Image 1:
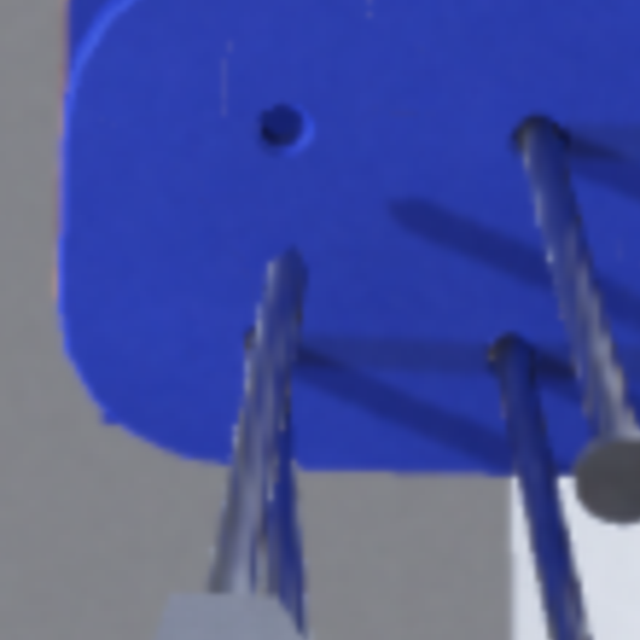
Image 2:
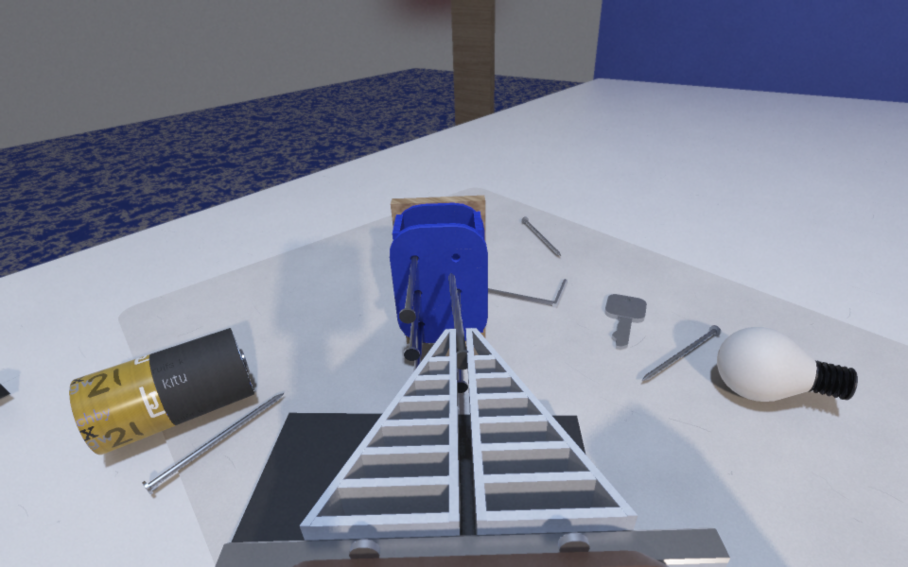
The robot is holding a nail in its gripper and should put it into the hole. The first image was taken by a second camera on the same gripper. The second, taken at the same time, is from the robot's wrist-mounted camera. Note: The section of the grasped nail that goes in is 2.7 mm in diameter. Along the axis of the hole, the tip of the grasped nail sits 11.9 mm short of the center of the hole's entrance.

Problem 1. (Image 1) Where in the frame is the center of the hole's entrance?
(283, 130)
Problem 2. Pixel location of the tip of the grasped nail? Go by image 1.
(292, 247)
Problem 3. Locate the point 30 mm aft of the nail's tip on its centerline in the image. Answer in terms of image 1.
(249, 490)
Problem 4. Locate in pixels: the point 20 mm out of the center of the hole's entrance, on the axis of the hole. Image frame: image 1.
(297, 283)
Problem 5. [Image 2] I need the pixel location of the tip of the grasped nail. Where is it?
(450, 273)
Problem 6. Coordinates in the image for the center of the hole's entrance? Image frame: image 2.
(455, 257)
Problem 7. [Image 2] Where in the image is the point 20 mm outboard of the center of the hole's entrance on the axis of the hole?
(456, 283)
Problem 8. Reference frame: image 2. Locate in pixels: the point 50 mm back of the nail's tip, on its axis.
(460, 339)
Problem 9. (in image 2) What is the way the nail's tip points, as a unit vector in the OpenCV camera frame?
[-0.06, -0.42, 0.91]
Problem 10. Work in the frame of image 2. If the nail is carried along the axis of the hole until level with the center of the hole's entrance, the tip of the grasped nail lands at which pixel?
(450, 258)
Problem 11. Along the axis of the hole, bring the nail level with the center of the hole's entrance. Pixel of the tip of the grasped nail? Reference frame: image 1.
(284, 158)
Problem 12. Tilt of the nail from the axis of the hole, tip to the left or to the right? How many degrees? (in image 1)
right, 7°
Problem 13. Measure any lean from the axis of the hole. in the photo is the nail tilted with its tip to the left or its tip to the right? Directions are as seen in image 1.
right
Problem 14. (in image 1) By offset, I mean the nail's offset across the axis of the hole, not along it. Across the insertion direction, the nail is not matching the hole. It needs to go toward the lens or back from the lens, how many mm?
Toward the lens, 2.1 mm.
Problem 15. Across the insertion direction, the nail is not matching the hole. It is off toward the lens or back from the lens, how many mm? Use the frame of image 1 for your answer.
Back from the lens, 2.1 mm.
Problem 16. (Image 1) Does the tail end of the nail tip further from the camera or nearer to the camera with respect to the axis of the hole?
nearer
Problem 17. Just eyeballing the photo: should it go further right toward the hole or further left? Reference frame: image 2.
It should go further right.
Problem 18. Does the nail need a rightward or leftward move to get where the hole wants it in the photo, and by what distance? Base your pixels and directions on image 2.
Rightward, 2.1 mm
